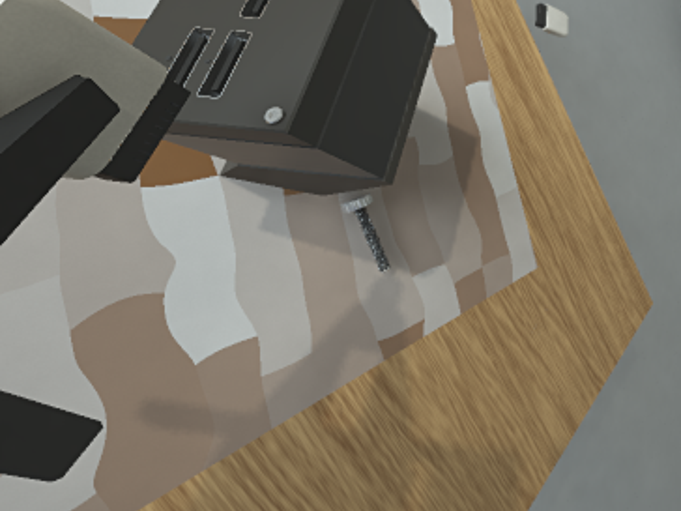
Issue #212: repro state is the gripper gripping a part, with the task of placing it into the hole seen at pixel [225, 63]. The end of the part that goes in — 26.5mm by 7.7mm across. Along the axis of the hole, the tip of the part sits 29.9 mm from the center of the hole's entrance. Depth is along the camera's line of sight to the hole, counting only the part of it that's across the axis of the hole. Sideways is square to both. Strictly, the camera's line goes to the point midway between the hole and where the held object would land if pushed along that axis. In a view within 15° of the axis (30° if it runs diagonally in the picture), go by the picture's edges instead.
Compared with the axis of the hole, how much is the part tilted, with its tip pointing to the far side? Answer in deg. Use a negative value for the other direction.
+4

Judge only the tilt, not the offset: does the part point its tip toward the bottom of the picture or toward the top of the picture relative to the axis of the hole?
down

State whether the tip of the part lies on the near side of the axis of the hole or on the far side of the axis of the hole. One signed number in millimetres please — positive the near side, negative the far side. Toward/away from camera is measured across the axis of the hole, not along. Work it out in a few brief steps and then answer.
Tip at (150, 133), hole at (225, 63)
Gap along the axis ≈ 29.9 mm
Pushed straight in, it lands at (242, 163)
Its miss has a component of 79.2 px to the near side
Scale that way ≈ 2.42 px/mm
Offset = 79.2 / 2.42 = 32.7 mm
Answer: +32.7

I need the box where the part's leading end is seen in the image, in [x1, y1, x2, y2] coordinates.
[103, 88, 193, 183]

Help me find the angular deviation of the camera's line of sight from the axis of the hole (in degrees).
50

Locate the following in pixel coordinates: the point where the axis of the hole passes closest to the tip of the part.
(141, 14)
